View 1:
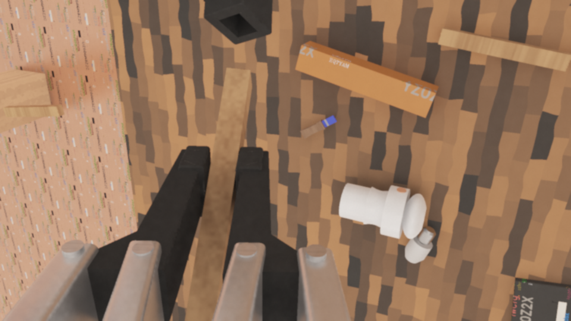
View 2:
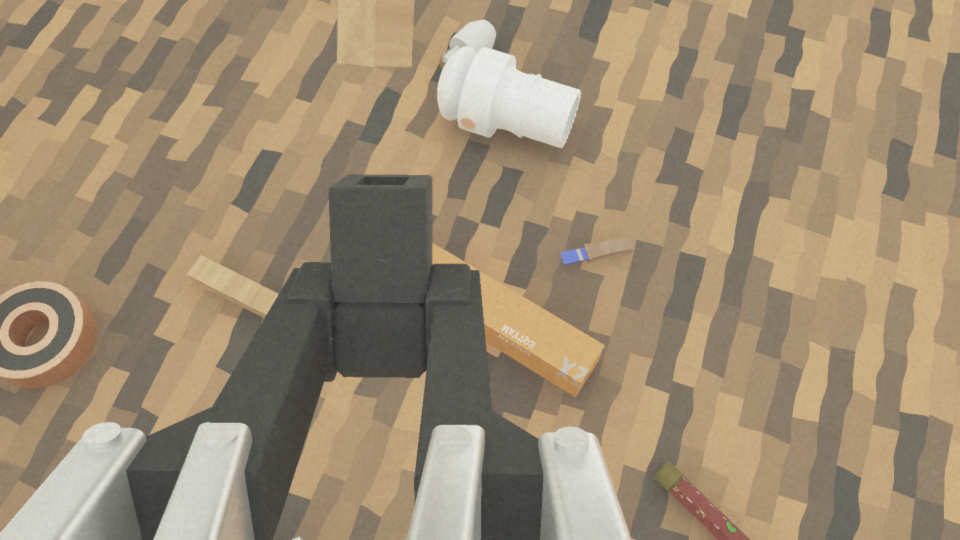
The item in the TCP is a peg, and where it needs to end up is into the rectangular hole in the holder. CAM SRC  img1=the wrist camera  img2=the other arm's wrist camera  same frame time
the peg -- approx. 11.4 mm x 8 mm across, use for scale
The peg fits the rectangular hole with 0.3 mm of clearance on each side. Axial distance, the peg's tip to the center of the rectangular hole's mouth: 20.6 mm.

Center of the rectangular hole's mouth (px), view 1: [238, 25]
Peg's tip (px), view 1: [239, 77]
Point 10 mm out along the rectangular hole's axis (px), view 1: [237, 50]
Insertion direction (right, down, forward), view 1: [0.02, -0.95, 0.32]
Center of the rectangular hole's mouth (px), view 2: [383, 180]
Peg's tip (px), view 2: [375, 65]
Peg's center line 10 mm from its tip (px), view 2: [376, 7]
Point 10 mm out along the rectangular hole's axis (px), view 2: [382, 125]
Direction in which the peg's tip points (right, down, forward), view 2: [-0.07, 0.95, 0.29]
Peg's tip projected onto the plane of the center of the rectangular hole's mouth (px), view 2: [377, 180]
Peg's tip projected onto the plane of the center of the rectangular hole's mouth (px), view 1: [242, 26]
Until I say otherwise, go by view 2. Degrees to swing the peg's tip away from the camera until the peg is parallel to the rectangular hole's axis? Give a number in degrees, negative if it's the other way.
-4
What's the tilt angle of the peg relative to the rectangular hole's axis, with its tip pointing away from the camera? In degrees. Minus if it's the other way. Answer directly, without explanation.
4
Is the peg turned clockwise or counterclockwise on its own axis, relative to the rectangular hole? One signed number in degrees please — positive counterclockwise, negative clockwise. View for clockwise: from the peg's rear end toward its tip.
-29
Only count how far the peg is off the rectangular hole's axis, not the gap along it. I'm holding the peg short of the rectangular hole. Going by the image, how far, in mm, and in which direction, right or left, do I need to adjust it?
1.1 mm, right
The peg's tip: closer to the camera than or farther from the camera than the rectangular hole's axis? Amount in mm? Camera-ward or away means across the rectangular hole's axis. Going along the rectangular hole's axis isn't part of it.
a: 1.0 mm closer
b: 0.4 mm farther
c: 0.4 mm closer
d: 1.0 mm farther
d
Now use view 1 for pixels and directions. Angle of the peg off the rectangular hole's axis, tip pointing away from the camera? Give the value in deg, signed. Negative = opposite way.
1
